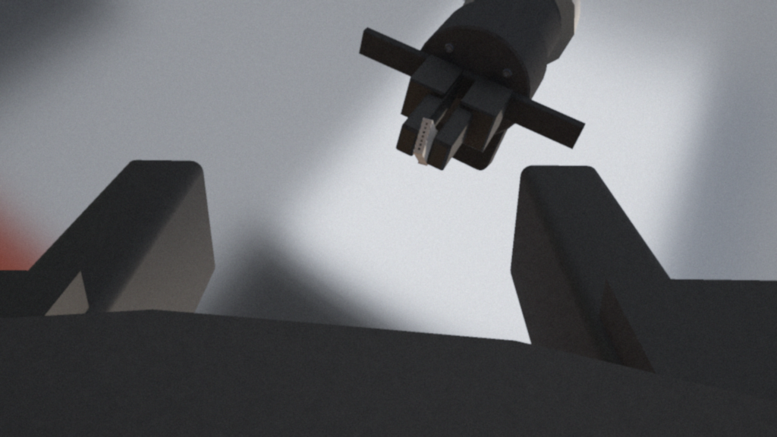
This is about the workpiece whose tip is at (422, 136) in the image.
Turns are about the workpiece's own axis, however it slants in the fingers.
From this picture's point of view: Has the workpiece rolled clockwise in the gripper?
no
